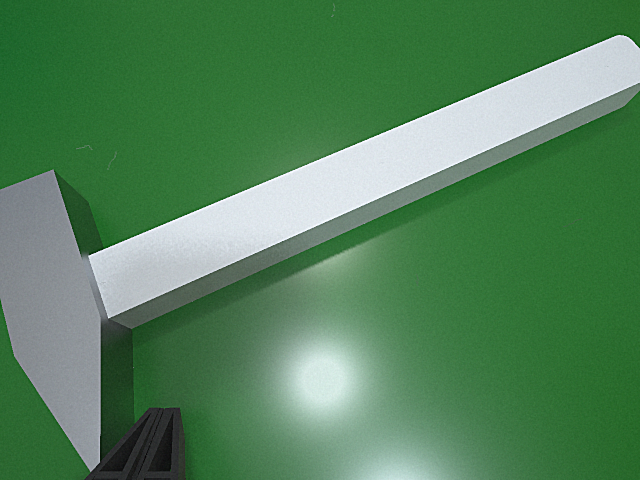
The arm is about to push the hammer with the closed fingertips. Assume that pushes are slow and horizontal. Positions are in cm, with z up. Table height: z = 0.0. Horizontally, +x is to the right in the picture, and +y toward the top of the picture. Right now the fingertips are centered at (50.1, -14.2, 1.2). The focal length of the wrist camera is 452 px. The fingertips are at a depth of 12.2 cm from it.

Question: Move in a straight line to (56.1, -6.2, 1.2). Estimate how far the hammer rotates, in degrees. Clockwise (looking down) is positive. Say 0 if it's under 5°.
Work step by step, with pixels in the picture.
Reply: The push goes from (167, 421) to (376, 162).
In the picture, it goes mostly up.
The center of mass is at (114, 279).
The push's line passes right of the center of mass.
Pushing up, right of the center of mass, turns it counterclockwise.
Answer: -10

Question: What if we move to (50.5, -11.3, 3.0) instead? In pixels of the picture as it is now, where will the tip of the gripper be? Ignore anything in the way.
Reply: (176, 298)

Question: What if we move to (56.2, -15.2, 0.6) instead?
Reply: (390, 457)

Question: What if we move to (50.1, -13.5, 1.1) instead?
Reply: (171, 391)

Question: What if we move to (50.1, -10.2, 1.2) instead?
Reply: (183, 278)

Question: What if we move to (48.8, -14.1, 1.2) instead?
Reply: (121, 418)
